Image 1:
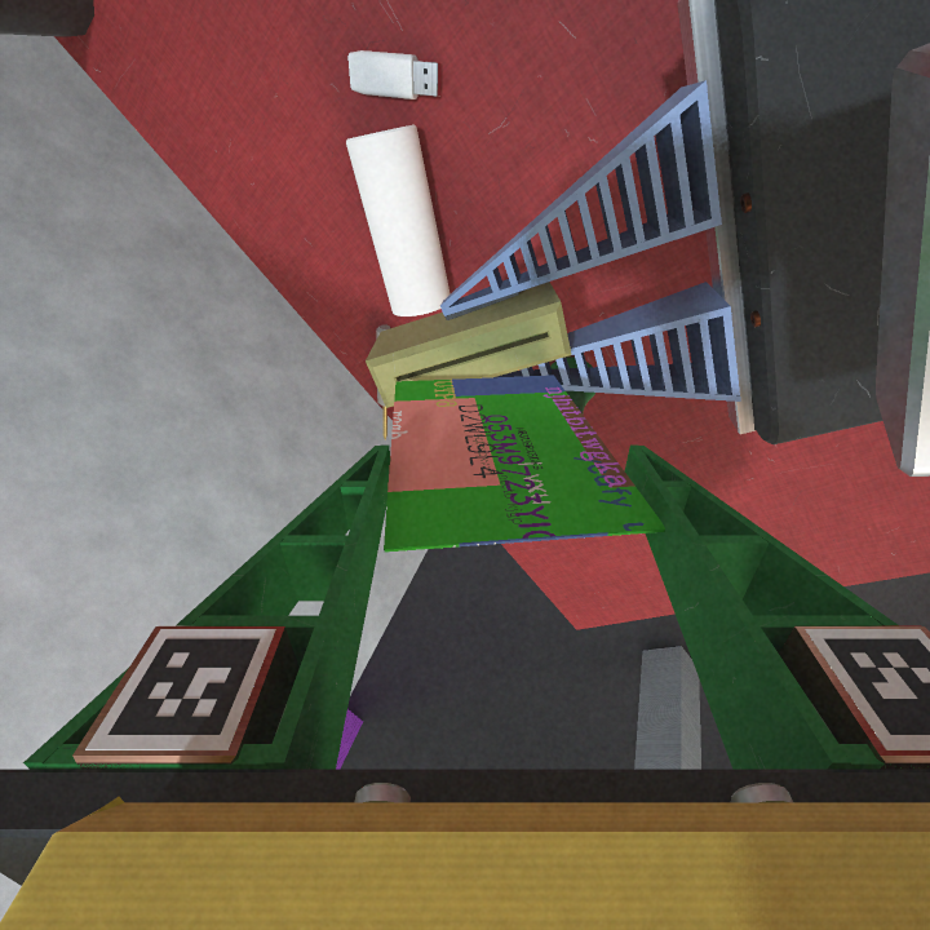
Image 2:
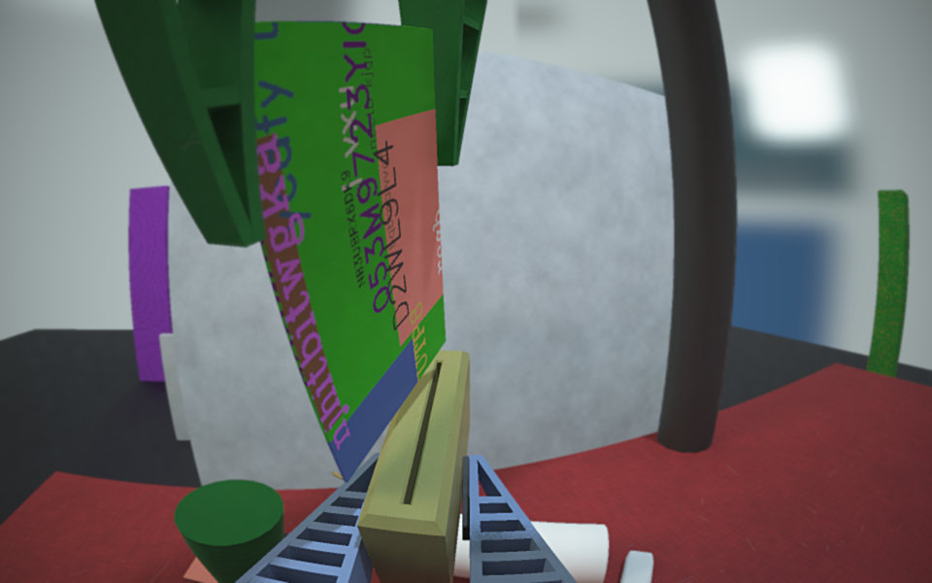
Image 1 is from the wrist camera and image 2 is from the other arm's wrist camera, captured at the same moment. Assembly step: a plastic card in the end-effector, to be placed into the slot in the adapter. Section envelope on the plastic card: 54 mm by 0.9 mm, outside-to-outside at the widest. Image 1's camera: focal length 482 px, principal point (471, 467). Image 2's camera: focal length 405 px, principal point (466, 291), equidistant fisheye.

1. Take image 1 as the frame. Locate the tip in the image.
(475, 379)
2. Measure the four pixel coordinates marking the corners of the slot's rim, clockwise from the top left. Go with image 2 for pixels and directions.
(436, 361), (441, 362), (410, 500), (403, 500)
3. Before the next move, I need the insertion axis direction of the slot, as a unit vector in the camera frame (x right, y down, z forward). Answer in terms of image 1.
[0.01, -0.55, 0.84]
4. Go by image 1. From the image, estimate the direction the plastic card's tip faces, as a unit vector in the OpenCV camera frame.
[-0.11, -0.51, 0.85]
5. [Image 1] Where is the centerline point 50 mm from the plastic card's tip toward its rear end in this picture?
(498, 449)
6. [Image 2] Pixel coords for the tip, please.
(402, 402)
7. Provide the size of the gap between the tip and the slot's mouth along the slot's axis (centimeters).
0.58 cm
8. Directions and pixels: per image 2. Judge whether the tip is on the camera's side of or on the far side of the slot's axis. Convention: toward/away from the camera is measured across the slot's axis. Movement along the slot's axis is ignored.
far side
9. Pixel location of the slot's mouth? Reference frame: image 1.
(470, 358)
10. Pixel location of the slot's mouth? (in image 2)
(425, 419)
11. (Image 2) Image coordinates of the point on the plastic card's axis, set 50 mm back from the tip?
(375, 218)
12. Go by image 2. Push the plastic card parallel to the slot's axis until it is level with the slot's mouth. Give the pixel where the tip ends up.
(404, 418)
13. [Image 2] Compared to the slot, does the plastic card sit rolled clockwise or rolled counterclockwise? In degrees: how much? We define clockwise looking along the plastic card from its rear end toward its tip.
clockwise, 17 deg
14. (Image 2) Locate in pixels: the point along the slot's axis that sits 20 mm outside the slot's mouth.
(420, 357)
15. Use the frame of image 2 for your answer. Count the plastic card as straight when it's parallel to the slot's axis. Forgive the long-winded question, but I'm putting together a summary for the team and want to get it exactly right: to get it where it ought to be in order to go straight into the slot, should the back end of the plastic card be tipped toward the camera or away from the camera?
Away
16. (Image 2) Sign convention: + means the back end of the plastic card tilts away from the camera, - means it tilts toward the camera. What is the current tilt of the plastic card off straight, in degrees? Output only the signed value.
-7
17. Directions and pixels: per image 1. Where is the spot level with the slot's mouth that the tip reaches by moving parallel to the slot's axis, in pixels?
(475, 372)
